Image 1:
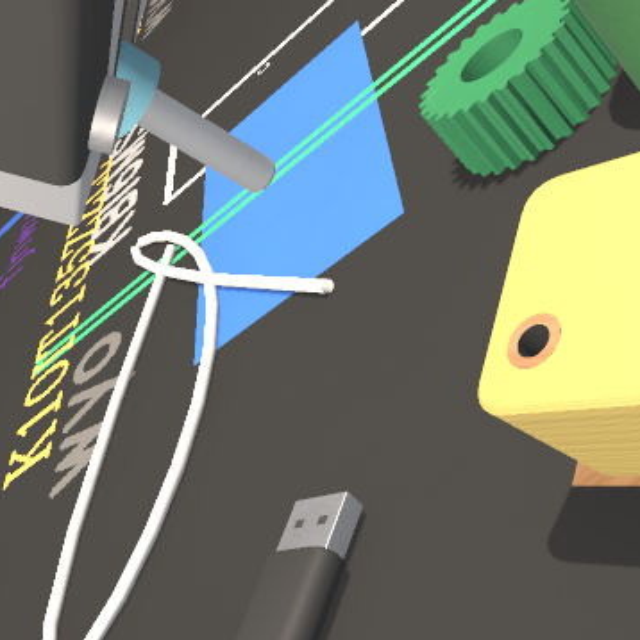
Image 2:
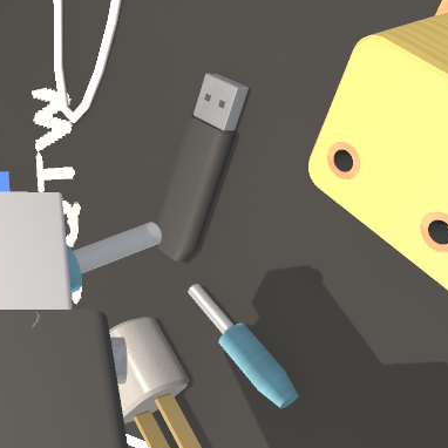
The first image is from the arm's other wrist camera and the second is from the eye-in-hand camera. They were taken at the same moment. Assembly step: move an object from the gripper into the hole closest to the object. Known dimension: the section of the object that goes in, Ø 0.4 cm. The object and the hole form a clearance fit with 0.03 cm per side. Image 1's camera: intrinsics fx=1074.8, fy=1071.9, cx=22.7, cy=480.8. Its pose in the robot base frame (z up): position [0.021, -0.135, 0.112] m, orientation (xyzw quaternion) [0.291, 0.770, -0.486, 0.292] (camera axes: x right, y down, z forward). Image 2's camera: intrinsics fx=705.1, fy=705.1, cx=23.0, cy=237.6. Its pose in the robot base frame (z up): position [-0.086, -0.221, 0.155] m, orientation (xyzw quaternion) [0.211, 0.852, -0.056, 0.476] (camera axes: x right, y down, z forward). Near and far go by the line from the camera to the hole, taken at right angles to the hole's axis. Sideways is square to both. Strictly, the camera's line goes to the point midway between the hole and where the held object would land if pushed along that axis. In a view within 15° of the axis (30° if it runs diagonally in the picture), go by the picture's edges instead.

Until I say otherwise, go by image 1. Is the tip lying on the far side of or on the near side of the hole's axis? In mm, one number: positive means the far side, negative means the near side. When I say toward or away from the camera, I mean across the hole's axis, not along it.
0.0
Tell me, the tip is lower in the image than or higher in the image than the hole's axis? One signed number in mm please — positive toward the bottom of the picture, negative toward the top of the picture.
-0.3
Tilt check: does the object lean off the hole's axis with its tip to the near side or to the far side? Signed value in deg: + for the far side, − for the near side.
0
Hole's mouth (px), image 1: (533, 341)
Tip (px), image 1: (266, 178)
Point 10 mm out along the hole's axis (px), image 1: (480, 309)
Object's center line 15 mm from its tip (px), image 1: (157, 113)
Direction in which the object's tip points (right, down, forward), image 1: [0.85, 0.34, 0.41]
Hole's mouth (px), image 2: (343, 160)
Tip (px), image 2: (157, 231)
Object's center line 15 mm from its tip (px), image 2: (83, 260)
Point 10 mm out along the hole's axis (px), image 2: (306, 175)
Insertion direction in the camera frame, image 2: [0.88, -0.31, 0.36]
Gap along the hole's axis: 45.3 mm
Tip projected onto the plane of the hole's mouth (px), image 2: (344, 160)
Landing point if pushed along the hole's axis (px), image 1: (535, 339)
